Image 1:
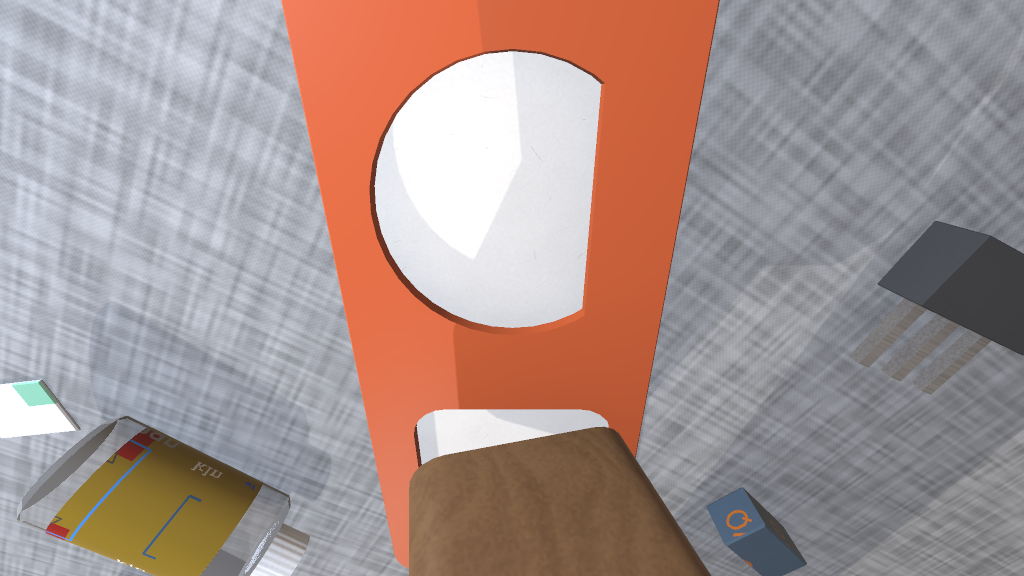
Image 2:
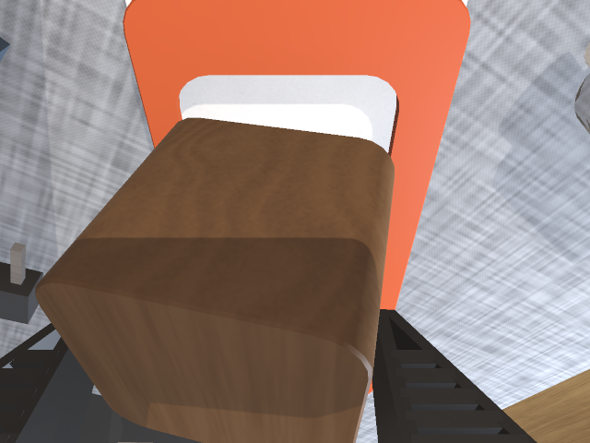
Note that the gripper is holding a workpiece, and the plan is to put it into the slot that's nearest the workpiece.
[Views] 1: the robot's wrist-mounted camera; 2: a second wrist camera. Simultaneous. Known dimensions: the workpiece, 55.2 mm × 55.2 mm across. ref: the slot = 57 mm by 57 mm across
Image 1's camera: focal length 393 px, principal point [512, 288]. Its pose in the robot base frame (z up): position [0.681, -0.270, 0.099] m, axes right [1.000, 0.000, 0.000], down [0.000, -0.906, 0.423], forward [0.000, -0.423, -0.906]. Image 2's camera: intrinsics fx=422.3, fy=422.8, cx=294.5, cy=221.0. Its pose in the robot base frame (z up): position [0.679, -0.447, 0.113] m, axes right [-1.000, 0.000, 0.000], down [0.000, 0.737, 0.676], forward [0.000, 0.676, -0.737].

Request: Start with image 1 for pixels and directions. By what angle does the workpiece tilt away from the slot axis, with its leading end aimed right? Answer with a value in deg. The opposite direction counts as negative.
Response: -13
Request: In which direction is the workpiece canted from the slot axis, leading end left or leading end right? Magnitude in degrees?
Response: left, 13°
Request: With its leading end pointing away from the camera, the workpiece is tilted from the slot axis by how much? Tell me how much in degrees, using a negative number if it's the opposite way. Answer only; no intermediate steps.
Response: 0
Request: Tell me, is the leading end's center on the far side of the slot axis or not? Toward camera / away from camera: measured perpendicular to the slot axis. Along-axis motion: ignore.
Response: no
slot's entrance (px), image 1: [512, 480]
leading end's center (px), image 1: [521, 515]
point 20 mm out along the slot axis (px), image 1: [512, 546]
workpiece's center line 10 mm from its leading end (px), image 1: [531, 551]
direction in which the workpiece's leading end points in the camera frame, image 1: [-0.23, -0.40, 0.88]
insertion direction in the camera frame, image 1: [0.00, -0.42, 0.91]
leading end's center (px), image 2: [279, 216]
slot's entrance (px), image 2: [288, 171]
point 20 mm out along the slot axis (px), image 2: [287, 218]
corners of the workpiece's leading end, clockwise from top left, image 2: [163, 112], [401, 141], [370, 298], [199, 266]
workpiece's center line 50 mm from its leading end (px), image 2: [209, 394]
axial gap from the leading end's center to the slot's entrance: 0.0143 m
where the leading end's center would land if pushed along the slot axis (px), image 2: [281, 184]
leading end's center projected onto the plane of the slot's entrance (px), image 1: [520, 470]
